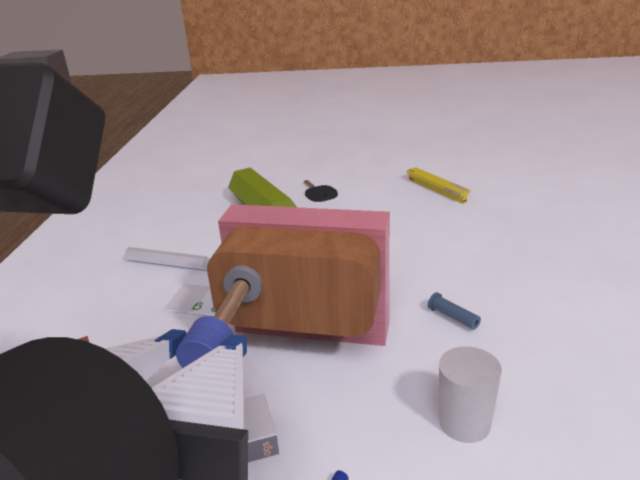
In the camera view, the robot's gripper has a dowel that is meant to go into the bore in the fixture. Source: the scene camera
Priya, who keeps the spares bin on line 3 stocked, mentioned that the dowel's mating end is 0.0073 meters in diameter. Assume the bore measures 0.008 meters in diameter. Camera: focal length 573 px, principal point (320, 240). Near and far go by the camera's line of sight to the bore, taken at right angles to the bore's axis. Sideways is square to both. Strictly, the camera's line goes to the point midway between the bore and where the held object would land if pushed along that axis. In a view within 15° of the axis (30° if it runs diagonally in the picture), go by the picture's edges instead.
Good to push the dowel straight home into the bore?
Yes. It's lined up and straight, so guide it straight in.
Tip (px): (241, 286)
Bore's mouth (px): (241, 286)
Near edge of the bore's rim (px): (245, 280)
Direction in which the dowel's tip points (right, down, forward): [0.21, -0.48, 0.85]
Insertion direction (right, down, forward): [0.21, -0.48, 0.85]
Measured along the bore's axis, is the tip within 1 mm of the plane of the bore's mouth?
Yes
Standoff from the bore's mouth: 0.000 m
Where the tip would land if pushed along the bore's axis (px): (241, 286)
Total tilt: 0°
